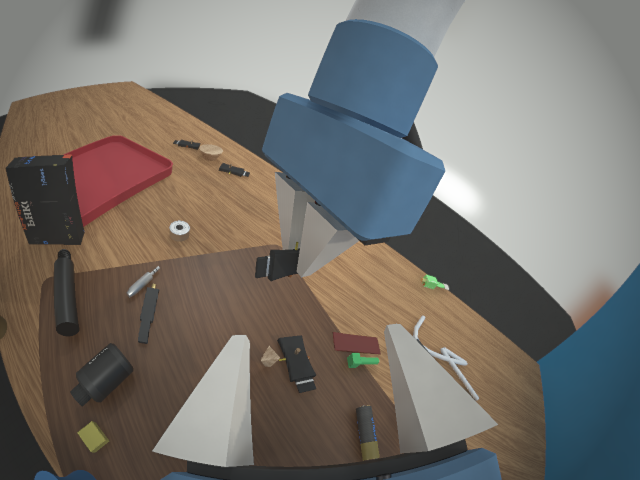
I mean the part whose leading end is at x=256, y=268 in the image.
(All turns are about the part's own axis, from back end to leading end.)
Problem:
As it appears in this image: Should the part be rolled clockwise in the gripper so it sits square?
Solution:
Yes

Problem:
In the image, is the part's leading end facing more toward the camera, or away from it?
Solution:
Toward

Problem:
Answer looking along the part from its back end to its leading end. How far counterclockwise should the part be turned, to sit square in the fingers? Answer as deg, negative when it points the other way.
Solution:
15.4

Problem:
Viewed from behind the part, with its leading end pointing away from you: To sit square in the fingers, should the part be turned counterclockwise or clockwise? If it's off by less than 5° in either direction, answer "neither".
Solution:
Counterclockwise

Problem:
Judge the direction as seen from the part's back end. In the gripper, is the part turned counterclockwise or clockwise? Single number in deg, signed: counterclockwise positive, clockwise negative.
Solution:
-15.4
